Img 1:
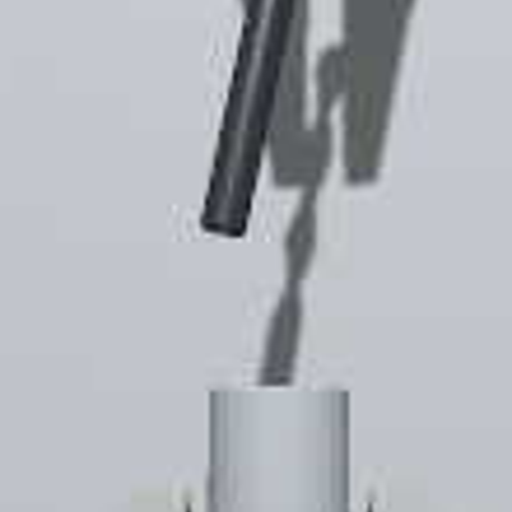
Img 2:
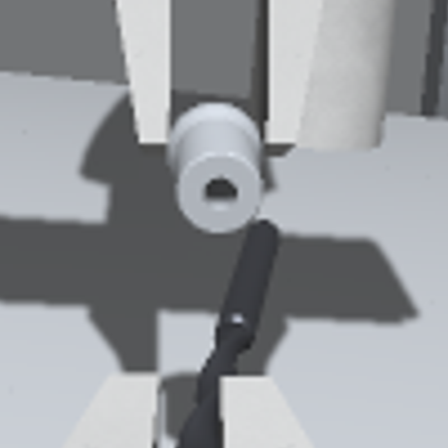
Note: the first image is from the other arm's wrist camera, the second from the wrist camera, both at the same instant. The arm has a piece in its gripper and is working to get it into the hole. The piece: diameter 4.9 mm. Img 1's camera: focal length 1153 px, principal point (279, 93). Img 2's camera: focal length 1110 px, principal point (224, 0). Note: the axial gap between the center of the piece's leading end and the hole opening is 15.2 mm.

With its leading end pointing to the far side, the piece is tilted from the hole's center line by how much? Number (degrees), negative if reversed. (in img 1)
1
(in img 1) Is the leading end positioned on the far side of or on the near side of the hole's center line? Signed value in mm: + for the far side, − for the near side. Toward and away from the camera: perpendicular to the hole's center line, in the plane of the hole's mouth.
0.4
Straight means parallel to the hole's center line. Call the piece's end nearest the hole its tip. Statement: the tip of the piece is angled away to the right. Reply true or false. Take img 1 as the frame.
false
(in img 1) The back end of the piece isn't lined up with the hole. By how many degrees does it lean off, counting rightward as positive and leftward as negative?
+11°
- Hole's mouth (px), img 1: (278, 386)
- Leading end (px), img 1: (222, 233)
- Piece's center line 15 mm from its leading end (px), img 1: (251, 93)
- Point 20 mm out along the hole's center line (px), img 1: (278, 186)
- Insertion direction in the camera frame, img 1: [0.00, 0.97, -0.24]
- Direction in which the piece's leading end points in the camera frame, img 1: [-0.20, 0.95, -0.23]
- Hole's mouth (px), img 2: (220, 194)
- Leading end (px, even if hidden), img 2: (264, 234)
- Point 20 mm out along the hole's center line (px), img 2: (226, 245)
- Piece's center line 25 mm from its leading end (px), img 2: (241, 312)
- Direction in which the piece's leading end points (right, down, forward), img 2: [0.15, -0.18, 0.97]
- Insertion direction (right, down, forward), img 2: [-0.05, -0.19, 0.98]
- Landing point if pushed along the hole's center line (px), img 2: (256, 195)
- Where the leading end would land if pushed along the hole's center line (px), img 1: (220, 386)
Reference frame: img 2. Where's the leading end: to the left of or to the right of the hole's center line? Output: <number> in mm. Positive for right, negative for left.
5.6
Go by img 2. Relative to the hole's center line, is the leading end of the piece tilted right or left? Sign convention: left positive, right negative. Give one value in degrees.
-11
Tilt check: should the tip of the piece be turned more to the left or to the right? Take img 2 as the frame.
left
